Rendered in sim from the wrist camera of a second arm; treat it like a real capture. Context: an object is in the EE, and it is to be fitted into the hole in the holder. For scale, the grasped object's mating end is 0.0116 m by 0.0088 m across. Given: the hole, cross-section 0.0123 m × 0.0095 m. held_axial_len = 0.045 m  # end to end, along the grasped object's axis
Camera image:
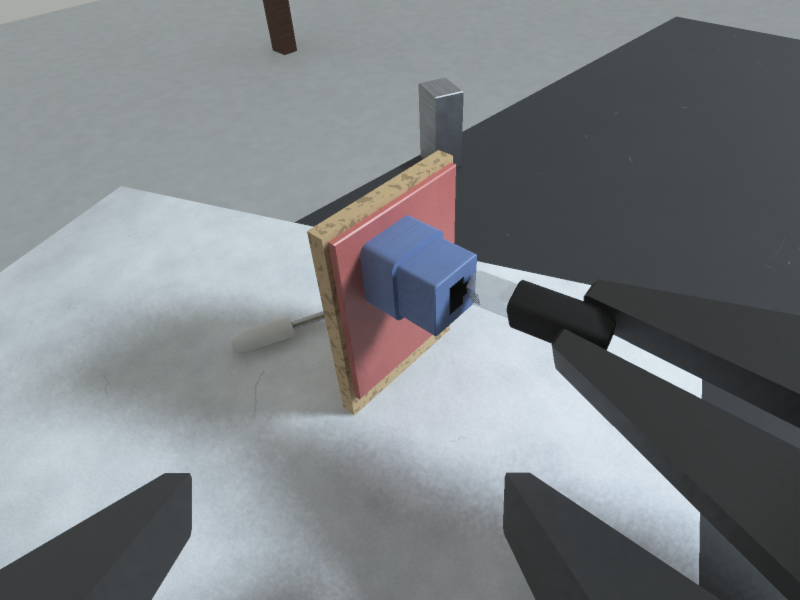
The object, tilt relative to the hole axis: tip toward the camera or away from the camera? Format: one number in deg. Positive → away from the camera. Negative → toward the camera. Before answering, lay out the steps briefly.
If it were straight, the object would be seen about 65° from end-on
It's seen about 71° from end-on
Its tail end leans 71 - 65 = 6° away from the camera, so its tip points toward the camera
=> -6
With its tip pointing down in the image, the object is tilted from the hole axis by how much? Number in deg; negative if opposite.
7
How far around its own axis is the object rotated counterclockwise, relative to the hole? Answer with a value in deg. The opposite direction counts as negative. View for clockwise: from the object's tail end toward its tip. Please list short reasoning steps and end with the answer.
Across its tip, its midline runs from (466,298) to (478,276)
Matched to the hole, that would run from (466,295) to (478,279)
So it's rolled about 21° counterclockwise
=> 21
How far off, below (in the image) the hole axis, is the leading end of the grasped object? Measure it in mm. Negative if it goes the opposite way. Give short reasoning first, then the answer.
Tip at (472,287), hole at (456,296)
Gap along the axis ≈ 2.8 mm
Pushed straight in, it lands at (465,283)
Its miss has a component of 15.4 px up in the image
Scale that way ≈ 3.05 px/mm
Offset = 15.4 / 3.05 = 5.0 mm
=> -5.0
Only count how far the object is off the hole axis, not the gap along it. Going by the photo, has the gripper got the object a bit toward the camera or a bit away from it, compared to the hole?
A bit away from the camera, 1.6 mm.
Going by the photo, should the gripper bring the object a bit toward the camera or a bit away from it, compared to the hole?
A bit toward the camera, 1.6 mm.
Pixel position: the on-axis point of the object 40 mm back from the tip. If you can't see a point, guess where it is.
(593,332)
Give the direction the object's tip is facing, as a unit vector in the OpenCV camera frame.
[-0.84, -0.35, 0.42]
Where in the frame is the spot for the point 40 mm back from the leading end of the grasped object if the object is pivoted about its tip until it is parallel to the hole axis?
(584,345)
